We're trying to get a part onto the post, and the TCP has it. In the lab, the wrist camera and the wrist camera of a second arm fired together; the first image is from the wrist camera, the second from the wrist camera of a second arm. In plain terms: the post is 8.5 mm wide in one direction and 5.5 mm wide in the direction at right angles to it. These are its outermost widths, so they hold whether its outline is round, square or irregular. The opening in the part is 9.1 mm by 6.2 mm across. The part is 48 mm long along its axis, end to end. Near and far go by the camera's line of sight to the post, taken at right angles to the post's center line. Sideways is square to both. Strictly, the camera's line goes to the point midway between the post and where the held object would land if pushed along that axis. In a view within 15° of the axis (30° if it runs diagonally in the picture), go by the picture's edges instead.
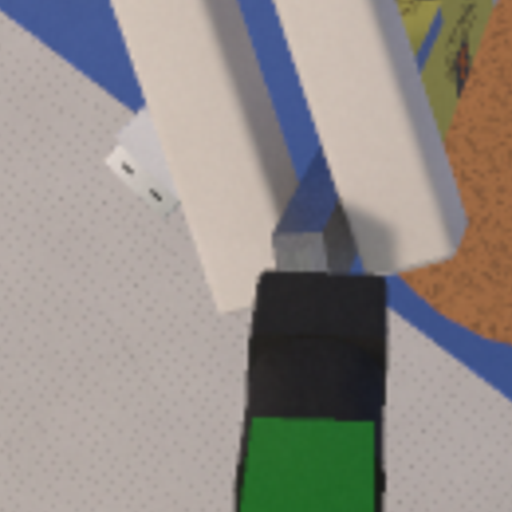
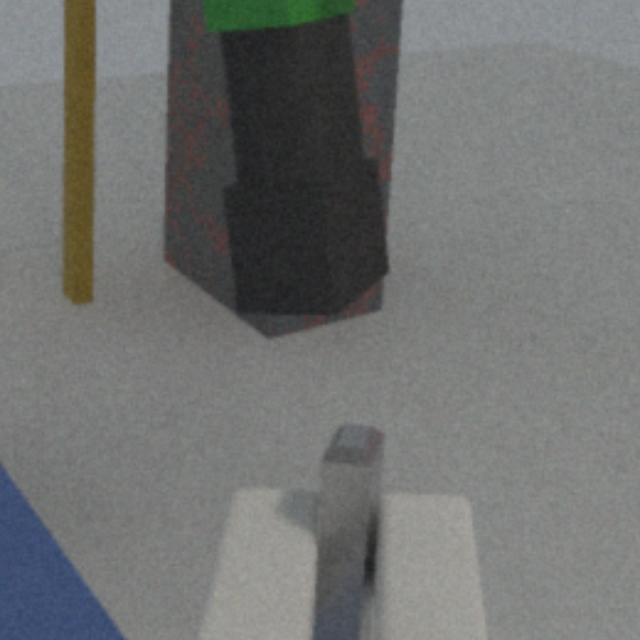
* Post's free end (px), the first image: (299, 277)
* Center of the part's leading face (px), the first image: (319, 345)
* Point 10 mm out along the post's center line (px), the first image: (278, 321)
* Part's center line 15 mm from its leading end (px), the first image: (314, 423)
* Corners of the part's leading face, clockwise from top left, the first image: (258, 268), (387, 273), (379, 421), (251, 417)
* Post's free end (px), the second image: (354, 435)
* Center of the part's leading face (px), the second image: (316, 292)
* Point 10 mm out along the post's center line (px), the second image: (360, 349)
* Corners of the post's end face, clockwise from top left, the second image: (347, 423), (372, 426), (362, 448), (336, 445)
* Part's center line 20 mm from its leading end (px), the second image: (296, 114)
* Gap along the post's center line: 16 mm
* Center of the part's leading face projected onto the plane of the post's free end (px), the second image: (308, 429)
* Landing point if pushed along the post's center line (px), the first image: (349, 273)
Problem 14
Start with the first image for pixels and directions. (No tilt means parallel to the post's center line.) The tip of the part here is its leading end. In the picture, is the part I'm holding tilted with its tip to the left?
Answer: Yes
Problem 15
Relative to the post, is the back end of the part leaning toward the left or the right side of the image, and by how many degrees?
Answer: Toward the right side, 8 degrees
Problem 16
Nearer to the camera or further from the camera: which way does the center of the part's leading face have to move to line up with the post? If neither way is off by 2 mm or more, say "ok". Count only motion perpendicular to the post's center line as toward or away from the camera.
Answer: Further
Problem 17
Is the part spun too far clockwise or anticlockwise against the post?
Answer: clockwise
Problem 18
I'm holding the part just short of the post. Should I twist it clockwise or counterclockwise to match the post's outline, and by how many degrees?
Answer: Counterclockwise, 11 degrees.
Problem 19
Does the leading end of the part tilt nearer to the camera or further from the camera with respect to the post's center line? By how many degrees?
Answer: Further, 5°
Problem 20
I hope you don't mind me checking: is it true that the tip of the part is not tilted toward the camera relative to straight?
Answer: Yes
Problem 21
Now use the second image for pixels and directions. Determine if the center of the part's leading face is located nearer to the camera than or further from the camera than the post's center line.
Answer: Further
